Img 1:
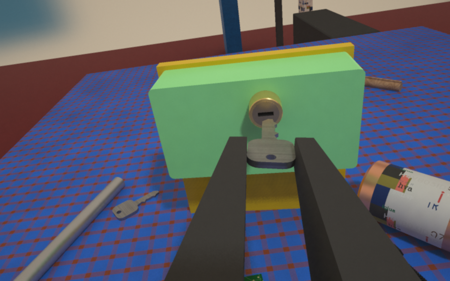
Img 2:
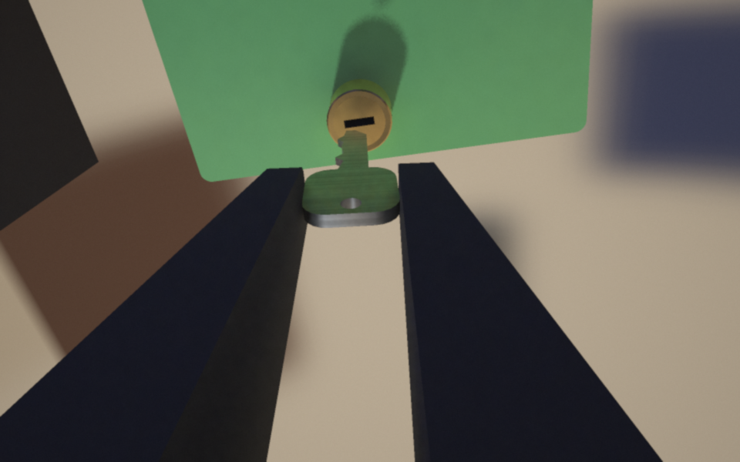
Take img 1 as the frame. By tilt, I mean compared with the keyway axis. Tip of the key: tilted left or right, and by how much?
Right by 2°
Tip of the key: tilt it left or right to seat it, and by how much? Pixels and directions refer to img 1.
Left by 2°
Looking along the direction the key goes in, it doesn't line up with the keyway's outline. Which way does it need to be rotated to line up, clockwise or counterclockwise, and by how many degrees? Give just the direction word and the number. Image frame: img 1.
counterclockwise 6
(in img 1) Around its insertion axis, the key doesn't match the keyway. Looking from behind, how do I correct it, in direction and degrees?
Counter-clockwise by 6°
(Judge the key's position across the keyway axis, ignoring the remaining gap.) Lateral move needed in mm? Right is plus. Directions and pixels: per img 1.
-1.8 mm
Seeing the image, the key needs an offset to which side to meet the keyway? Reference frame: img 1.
The left
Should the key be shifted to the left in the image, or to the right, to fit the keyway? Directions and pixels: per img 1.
It should be shifted to the left.
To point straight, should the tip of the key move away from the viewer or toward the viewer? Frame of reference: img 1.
toward
